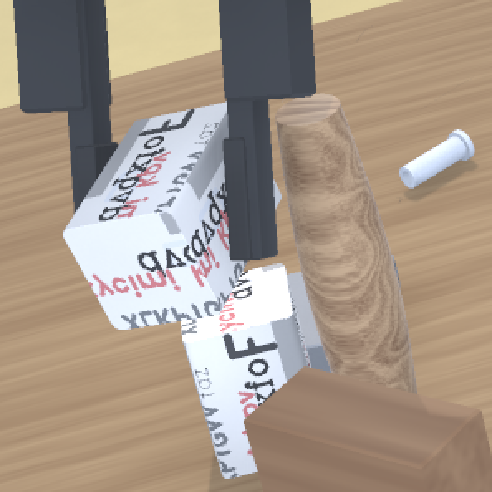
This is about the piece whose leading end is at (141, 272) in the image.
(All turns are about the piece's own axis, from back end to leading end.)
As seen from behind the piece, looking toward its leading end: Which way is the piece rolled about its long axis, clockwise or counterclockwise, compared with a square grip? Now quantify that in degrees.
clockwise, 9°
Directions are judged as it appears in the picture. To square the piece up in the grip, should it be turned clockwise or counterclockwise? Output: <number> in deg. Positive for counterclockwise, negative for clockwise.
-9
